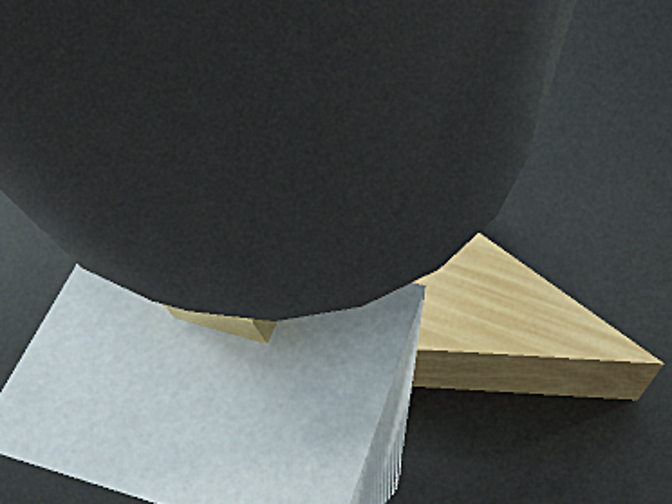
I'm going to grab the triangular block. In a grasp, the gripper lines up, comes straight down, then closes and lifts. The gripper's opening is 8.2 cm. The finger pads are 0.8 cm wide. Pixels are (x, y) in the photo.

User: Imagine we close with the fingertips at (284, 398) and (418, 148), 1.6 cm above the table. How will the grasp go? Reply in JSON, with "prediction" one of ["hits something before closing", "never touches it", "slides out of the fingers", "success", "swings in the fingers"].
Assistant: {"prediction": "never touches it"}
